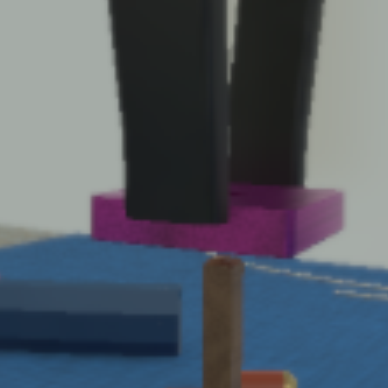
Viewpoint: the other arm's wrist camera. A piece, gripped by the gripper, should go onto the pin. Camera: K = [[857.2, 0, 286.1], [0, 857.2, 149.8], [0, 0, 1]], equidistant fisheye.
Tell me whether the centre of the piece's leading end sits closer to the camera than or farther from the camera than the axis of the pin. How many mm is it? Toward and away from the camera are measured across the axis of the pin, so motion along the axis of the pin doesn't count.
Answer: Hard to tell from this view: somewhere between 6 mm closer and 12 mm farther. I'd look again from closer, or from another side.
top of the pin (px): (223, 257)
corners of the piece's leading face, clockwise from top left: (87, 239), (175, 215), (345, 229), (291, 259)
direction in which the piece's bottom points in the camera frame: [-0.03, 1.00, 0.05]
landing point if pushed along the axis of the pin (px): (224, 257)
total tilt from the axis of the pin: 0°
